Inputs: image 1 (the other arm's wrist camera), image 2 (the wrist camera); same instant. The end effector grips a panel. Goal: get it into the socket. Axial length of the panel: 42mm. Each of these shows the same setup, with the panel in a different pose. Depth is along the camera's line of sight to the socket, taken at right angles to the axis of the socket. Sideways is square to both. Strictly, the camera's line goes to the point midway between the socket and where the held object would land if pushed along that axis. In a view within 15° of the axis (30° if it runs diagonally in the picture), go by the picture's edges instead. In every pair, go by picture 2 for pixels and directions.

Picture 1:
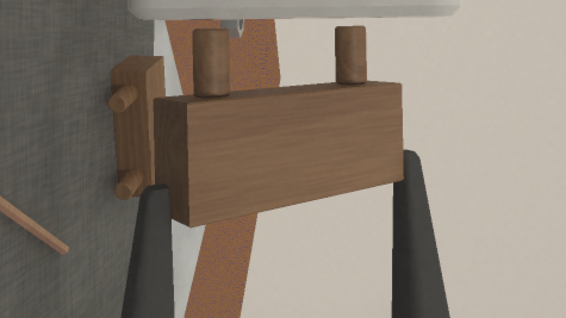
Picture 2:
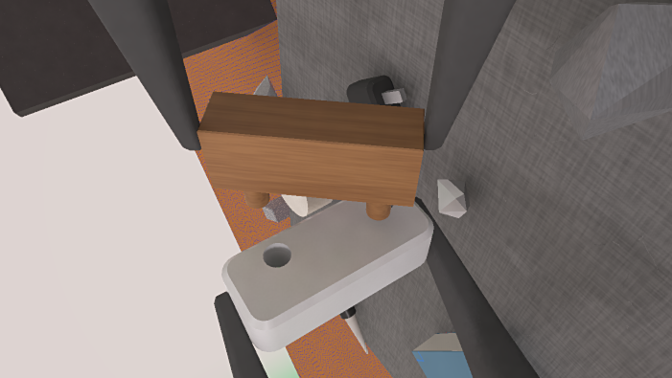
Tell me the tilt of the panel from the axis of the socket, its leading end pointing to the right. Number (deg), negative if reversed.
0.5

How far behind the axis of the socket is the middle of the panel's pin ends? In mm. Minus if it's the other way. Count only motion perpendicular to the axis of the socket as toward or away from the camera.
7.5

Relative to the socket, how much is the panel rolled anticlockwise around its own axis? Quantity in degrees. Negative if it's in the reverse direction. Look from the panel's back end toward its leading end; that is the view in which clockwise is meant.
-39.4

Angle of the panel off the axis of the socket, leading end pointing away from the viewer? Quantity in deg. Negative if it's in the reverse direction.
0.3

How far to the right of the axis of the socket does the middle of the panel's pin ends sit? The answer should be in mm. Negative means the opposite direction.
-4.6
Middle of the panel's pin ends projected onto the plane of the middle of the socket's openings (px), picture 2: (317, 209)
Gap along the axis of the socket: 2.1 mm

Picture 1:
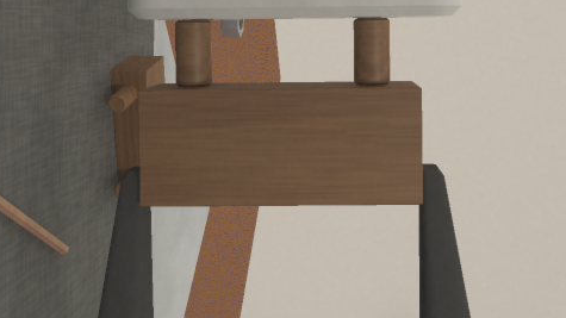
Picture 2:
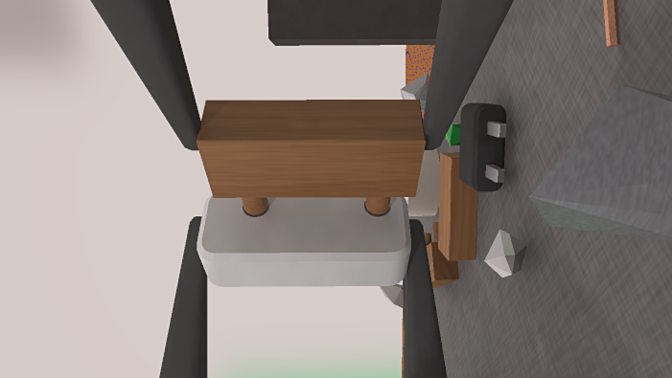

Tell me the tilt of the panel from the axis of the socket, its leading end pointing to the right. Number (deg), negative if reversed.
0.0

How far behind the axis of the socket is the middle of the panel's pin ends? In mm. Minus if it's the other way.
0.0

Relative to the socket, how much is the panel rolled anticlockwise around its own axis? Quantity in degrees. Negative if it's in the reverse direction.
0.0

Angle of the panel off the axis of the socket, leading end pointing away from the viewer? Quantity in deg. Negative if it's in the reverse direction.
0.0

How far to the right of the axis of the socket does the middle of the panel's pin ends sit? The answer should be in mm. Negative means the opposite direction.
0.0
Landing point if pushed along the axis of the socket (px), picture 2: (316, 205)
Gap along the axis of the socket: 0.1 mm

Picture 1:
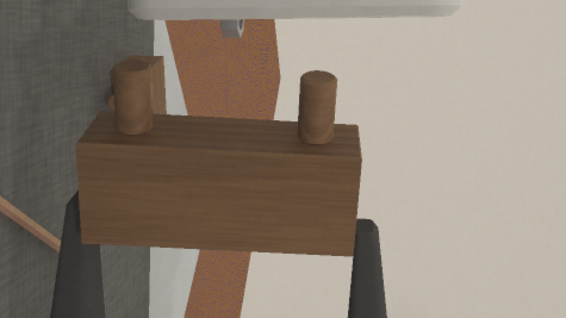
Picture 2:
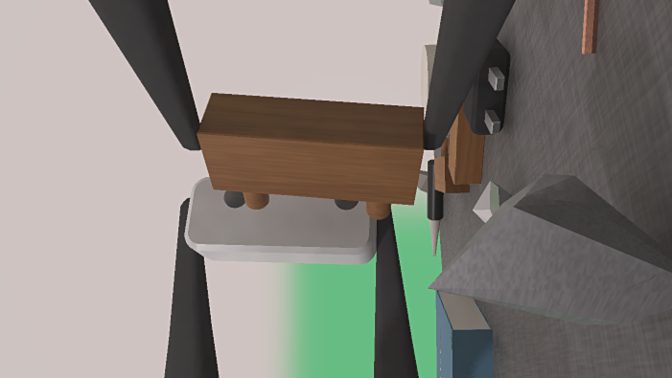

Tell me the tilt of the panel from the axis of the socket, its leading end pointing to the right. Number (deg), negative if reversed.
-12.9

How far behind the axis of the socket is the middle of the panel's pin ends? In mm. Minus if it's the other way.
-12.2

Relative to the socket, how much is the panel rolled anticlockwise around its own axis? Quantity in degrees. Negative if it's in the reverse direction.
-1.8

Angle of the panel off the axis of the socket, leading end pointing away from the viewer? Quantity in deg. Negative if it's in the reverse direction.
-13.7

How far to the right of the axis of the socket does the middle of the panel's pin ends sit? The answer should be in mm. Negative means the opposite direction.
7.2
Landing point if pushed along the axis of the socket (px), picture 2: (321, 215)
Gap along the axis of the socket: 11.9 mm

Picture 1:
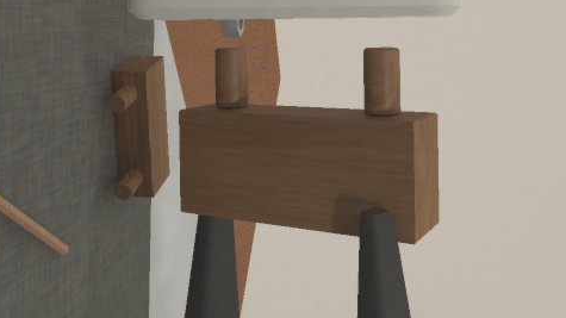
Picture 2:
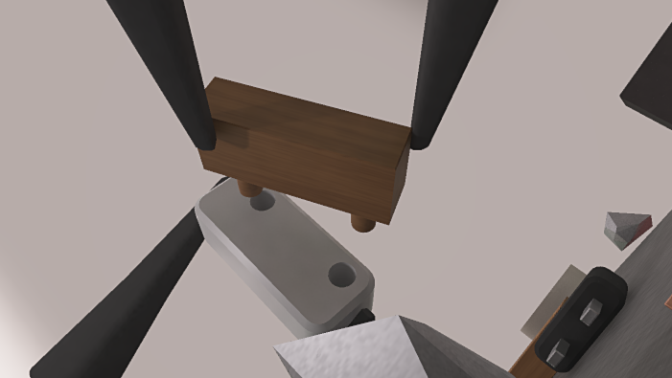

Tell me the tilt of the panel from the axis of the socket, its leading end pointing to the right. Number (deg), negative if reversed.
0.1

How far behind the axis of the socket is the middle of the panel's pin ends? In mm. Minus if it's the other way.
7.4

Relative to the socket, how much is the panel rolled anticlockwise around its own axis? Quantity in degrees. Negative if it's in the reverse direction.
25.9

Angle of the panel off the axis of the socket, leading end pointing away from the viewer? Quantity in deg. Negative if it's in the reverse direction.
-0.2

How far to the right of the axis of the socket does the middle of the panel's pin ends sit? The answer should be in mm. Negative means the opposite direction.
3.0
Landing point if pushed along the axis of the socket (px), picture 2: (307, 217)
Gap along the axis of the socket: 7.2 mm

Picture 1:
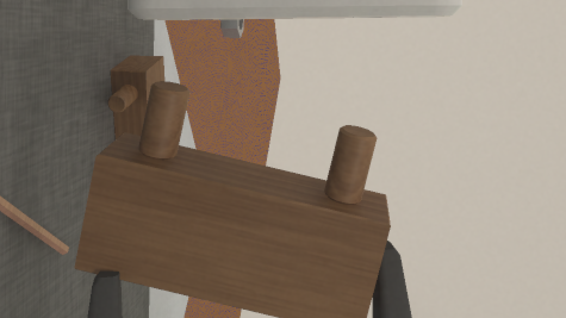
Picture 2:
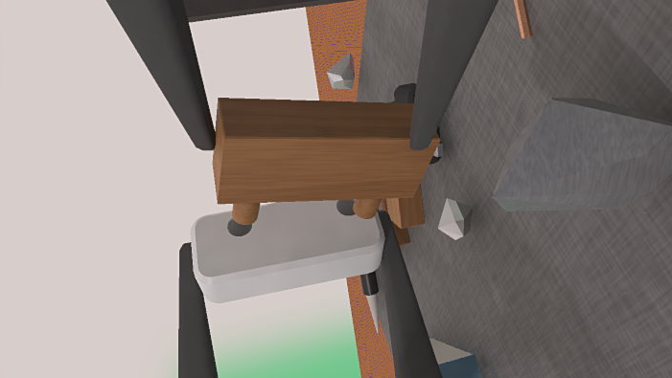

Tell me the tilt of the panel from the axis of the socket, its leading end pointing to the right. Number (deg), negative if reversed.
-13.1

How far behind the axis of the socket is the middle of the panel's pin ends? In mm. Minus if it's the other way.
-11.6

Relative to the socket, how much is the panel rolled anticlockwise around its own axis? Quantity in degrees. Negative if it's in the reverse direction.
0.3

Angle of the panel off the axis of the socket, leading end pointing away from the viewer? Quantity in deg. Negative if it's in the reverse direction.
-9.1

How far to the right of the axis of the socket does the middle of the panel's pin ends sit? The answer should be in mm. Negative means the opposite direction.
4.3
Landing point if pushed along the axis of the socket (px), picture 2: (308, 241)
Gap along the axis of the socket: 19.9 mm
